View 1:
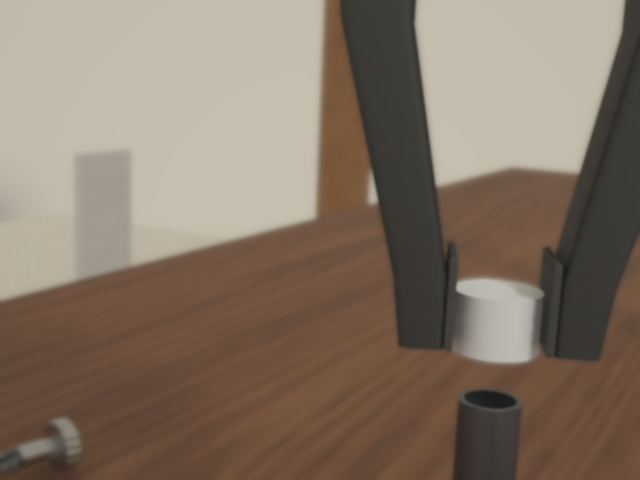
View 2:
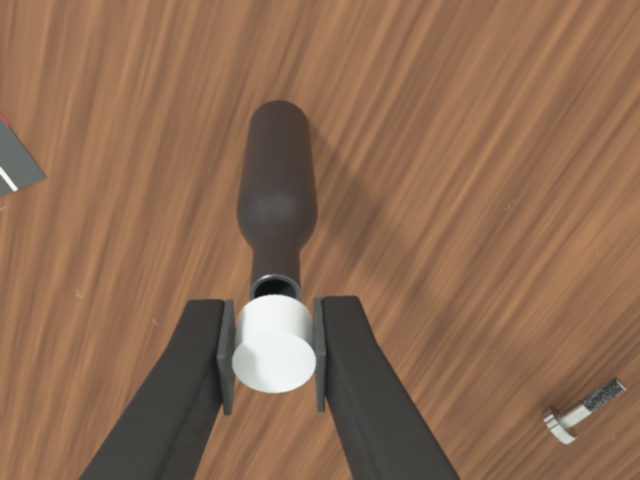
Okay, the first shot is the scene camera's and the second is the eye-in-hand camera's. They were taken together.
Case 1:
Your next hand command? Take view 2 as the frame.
It's lined up and straight, so push it straight on.
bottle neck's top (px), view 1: (490, 399)
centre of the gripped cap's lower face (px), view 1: (493, 349)
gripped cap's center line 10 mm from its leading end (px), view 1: (497, 304)
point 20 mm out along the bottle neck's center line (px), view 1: (497, 310)
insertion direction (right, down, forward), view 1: [-0.04, 0.98, 0.19]
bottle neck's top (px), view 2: (275, 296)
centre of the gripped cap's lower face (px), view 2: (275, 324)
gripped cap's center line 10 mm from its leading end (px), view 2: (274, 353)
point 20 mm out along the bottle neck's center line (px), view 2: (273, 349)
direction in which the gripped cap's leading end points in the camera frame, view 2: [-0.05, -0.52, 0.85]
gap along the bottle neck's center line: 11.3 mm
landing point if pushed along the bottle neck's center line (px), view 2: (275, 296)
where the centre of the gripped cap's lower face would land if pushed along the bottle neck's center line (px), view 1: (489, 399)
